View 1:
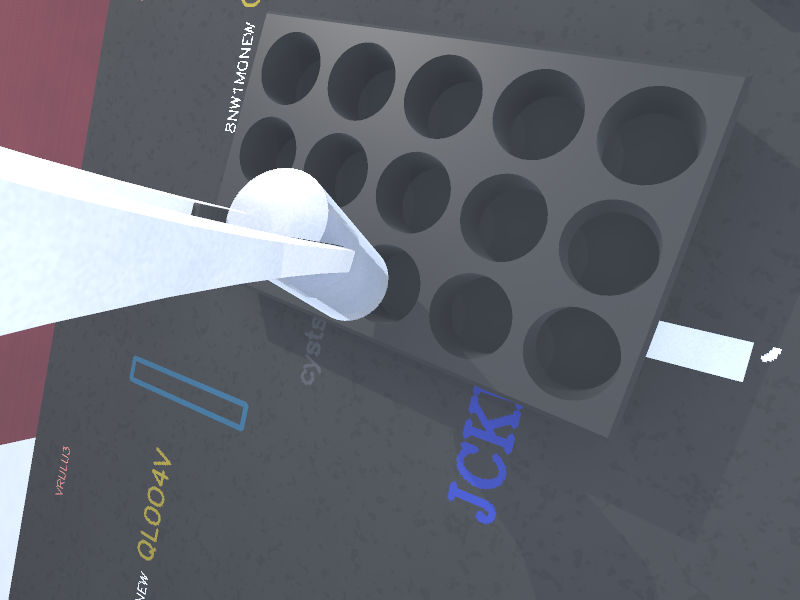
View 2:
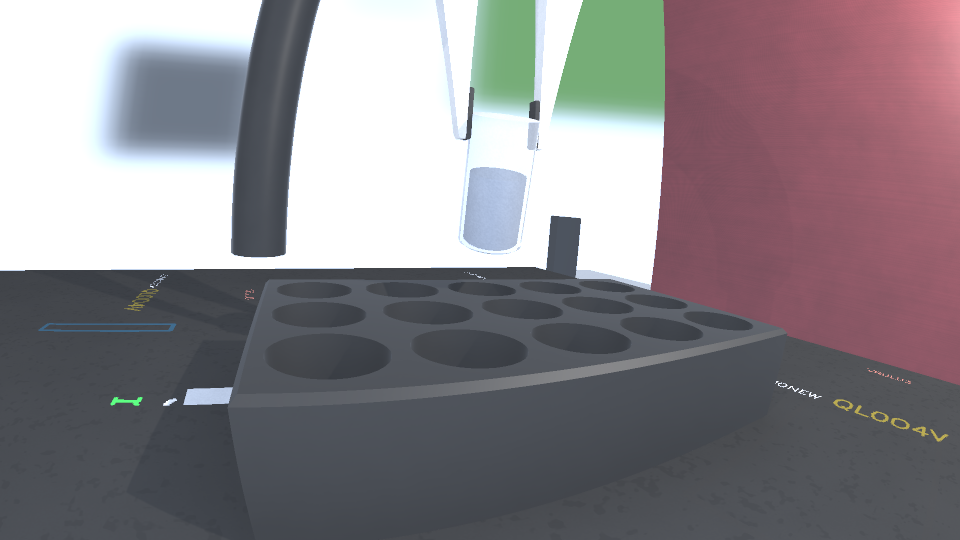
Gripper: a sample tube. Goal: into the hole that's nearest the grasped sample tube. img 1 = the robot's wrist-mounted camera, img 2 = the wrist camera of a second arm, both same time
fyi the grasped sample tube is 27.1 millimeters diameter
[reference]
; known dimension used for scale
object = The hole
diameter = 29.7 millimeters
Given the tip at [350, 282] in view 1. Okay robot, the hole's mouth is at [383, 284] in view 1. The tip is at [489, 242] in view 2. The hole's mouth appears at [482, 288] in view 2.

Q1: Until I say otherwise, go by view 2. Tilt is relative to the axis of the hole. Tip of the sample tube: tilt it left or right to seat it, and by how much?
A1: Right by 3°

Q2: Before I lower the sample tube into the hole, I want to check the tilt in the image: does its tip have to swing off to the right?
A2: Yes

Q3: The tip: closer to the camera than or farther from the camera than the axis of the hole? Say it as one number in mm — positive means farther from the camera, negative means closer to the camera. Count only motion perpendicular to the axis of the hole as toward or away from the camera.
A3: 1.9

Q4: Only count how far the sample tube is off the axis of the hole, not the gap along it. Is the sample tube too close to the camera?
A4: No.

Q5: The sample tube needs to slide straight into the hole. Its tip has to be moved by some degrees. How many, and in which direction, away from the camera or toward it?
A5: 17 degrees, toward the camera.

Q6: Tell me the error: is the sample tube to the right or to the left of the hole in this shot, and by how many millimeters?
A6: To the right, 1.7 millimeters

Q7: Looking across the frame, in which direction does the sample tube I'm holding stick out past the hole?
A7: To the right.

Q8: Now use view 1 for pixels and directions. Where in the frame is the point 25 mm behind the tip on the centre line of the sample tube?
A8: [321, 257]

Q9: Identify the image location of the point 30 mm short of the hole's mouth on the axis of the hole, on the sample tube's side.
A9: [340, 280]

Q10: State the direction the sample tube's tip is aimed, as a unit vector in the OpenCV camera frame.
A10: [0.24, 0.26, 0.93]

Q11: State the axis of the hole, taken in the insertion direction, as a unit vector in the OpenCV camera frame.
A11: [0.42, 0.02, 0.91]

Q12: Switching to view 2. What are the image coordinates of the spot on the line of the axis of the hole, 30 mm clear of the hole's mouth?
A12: [487, 218]

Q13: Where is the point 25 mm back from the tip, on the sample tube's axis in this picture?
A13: [496, 186]

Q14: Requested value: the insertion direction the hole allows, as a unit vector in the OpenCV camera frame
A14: [-0.07, 0.99, 0.14]

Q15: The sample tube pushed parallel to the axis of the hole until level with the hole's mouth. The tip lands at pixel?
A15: [486, 288]

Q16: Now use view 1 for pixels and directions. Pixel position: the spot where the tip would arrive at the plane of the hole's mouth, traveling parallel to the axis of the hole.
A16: [377, 284]
